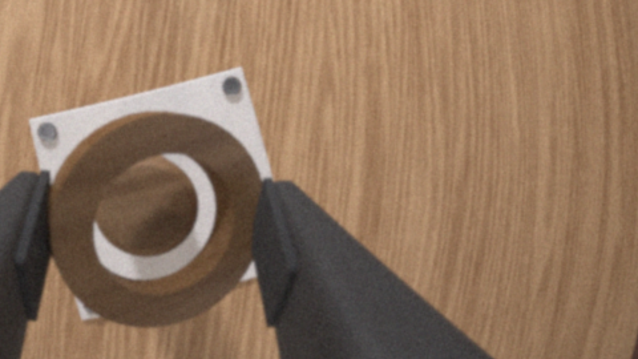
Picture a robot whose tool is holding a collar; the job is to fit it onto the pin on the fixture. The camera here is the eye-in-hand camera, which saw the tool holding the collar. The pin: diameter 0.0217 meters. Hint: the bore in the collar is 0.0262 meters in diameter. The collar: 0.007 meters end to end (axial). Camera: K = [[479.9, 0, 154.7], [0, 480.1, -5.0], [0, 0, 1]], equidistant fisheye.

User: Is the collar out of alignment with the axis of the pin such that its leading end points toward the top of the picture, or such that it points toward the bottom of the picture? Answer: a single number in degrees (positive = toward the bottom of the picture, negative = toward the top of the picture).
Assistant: -7
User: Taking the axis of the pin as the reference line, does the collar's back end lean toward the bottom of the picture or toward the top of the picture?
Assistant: Down
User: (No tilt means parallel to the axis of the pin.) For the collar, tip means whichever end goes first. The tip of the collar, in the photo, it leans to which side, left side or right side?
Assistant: left
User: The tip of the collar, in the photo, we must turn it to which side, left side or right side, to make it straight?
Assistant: right
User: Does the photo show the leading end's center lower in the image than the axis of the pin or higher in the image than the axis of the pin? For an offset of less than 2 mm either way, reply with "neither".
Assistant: neither
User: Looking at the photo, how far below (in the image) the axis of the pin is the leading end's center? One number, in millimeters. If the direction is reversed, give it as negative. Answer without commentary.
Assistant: +1
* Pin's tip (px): (146,208)
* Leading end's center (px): (152,216)
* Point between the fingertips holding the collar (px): (155,209)
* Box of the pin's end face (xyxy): [102, 165, 189, 249]
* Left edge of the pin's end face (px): (101,207)
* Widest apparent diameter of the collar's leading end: 210 px
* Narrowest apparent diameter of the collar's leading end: 190 px
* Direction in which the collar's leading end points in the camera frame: [-0.36, 0.16, 0.92]
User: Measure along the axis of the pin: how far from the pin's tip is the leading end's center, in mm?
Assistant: Hard to tell when looking along the axis: roughly 5 to 16 mm. A side view would settle it.
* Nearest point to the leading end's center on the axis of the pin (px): (146,213)
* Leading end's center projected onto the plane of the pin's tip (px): (152,210)
